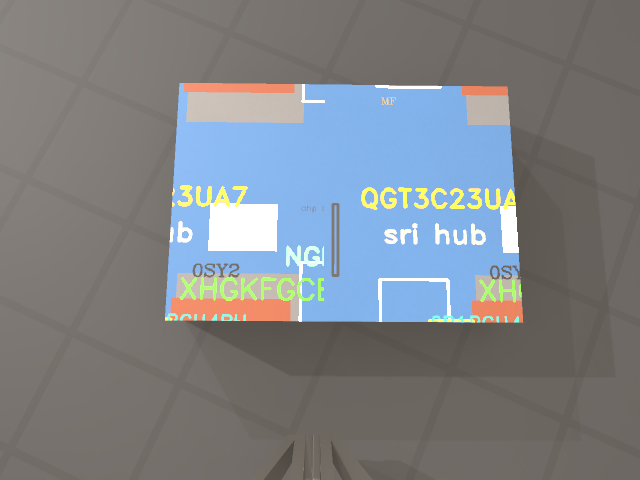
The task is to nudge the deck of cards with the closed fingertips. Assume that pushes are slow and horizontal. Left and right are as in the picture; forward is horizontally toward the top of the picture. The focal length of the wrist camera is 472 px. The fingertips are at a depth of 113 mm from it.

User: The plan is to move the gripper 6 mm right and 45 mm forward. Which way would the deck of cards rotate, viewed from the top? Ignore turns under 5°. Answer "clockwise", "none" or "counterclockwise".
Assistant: none
